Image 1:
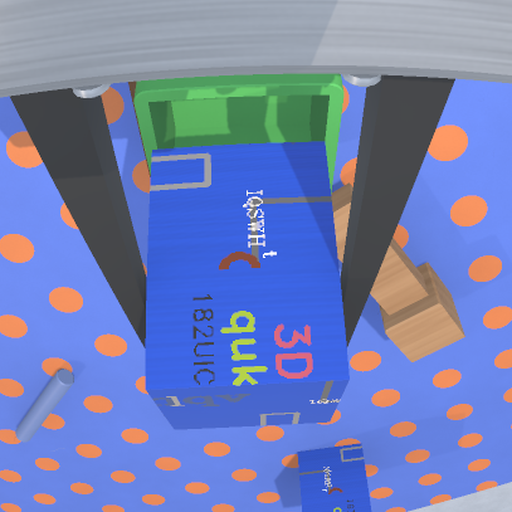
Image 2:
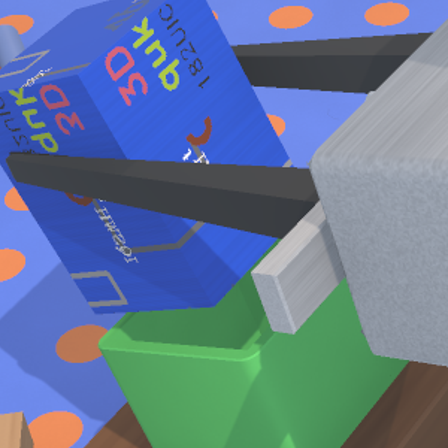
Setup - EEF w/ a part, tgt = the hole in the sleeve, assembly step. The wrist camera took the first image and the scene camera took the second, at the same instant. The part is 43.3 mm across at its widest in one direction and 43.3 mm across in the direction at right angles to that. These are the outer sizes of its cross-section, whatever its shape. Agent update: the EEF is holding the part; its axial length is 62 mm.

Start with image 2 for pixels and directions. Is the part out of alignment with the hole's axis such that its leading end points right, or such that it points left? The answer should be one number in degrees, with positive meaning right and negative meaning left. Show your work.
Leading end at (203, 258)
50 mm back along its center line: (102, 84)
If it were straight, that would be at (119, 81)
The difference has a component of 16.7 px left
At about 4.31 px/mm, that's 16.7 / 4.31 = 3.9 mm
Its tail end leans asin(3.9 / 50) = 4° that way, so its leading end points right
Final answer: +4
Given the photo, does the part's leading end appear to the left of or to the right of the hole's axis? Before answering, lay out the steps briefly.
Leading end at (203, 258), hole at (229, 288)
Gap along the axis ≈ 8.6 mm
Pushed straight in, it lands at (216, 286)
Its miss has a component of 11.2 px left
Scale that way ≈ 3.99 px/mm
Offset = 11.2 / 3.99 = 2.8 mm
Final answer: left
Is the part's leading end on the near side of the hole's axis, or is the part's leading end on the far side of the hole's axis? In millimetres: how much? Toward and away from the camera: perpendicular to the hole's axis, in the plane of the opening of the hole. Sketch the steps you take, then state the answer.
Image 2: leading end at (203, 258), hole at (229, 288)
Image 1: leading end at (241, 190), hole at (241, 156)
Let g be the gap along the axis, d the offset away from image 2's camera, and s the offset to the right in image 2
s ≈ -2.8 mm
In image 2 it looks 9.4 mm out along the axis: 0.89 g + 0.45 d = 9.4
In image 1 it looks -0.3 mm across the axis (right is positive): -0.63 d - 0.77 s = -0.3
Solving: g = 8.6 mm, d = 3.9 mm
Final answer: 3.9 mm to the far side
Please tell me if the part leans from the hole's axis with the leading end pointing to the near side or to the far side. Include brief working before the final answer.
If it were straight, the part would be seen about 64° from end-on
It's seen about 69° from end-on
Its tail end leans 69 - 64 = 5° to the far side, so its leading end points to the near side
Final answer: near side
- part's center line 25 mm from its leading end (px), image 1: (244, 270)
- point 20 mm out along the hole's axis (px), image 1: (242, 212)
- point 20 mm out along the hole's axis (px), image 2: (198, 221)
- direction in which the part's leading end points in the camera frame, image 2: [0.43, 0.77, 0.47]
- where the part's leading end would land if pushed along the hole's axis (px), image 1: (240, 167)
